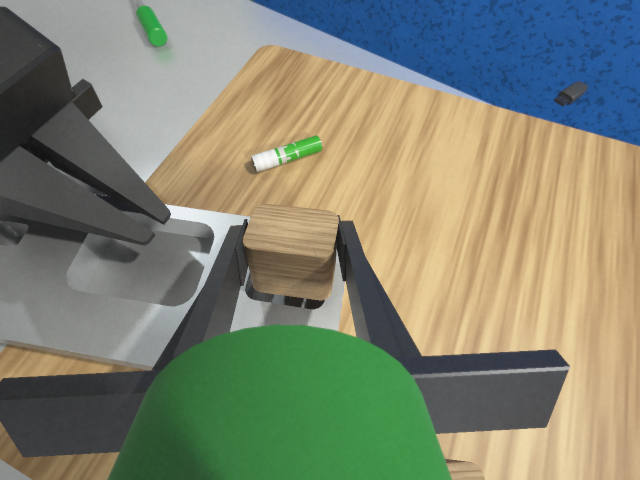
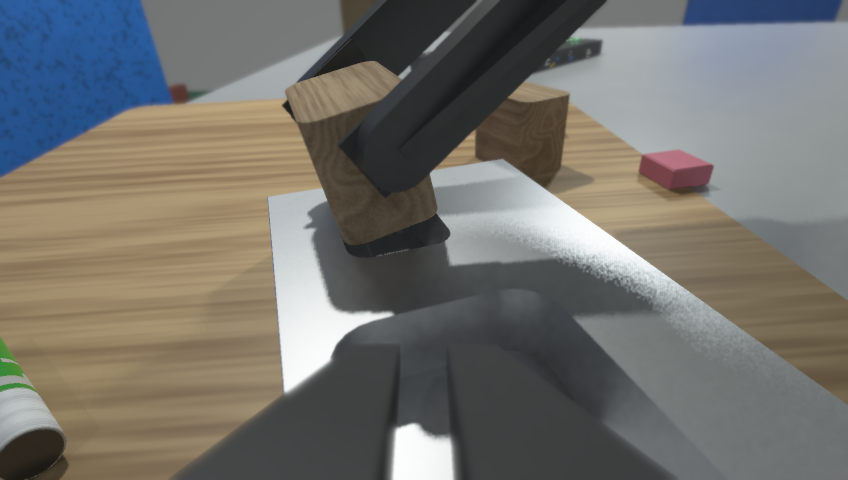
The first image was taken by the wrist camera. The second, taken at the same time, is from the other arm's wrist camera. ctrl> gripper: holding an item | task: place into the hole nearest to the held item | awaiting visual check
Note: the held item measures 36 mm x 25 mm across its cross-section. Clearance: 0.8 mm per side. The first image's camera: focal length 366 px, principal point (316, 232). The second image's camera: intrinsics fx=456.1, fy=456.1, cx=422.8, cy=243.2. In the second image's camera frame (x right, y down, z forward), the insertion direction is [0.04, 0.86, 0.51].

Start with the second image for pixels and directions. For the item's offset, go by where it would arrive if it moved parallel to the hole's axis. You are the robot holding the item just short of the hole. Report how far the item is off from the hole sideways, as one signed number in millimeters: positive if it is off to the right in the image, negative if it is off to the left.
-2 mm

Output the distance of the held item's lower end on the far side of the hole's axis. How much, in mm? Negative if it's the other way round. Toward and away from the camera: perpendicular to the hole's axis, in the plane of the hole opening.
3

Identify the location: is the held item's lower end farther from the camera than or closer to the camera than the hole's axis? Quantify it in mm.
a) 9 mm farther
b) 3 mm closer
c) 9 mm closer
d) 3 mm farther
d

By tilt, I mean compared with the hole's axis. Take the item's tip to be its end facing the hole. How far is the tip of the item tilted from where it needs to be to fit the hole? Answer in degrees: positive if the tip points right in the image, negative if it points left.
+11°

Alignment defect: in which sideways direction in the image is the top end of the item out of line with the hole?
Left

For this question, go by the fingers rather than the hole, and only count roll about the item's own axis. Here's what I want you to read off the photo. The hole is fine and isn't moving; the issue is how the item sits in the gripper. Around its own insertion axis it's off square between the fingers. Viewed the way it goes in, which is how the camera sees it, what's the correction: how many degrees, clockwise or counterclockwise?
12 degrees counterclockwise

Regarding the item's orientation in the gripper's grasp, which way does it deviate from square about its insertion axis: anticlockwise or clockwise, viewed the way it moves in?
Clockwise

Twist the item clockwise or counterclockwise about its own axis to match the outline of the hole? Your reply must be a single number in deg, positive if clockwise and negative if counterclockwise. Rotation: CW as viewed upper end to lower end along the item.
1

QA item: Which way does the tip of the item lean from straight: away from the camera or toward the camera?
The tip leans 4° away from the camera.

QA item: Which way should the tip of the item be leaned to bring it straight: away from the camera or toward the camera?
The tip should be leaned 4° toward the camera.

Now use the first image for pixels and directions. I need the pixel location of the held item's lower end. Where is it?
(295, 273)

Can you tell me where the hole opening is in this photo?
(288, 277)

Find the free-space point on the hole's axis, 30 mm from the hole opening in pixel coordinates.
(283, 248)

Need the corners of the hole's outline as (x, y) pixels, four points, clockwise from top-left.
(256, 247), (331, 258), (323, 311), (242, 298)

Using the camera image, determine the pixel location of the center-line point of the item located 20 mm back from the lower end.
(293, 246)

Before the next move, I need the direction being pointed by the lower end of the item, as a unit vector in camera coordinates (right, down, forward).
[0.00, 0.66, 0.75]

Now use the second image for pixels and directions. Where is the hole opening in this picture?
(386, 216)

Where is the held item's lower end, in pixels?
(377, 200)

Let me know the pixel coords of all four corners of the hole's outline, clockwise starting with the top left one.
(327, 197), (412, 183), (457, 239), (350, 261)

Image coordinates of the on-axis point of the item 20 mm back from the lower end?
(355, 132)

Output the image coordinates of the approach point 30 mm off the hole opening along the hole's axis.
(375, 104)

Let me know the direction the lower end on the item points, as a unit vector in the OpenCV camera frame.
[0.21, 0.79, 0.58]

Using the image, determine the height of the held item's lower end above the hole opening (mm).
4

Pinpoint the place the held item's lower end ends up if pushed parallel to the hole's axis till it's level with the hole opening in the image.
(378, 212)

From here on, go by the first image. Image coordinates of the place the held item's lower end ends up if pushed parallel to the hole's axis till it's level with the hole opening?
(295, 276)

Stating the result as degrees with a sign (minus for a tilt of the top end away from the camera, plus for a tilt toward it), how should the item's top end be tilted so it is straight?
+11°

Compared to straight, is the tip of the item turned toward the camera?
Yes
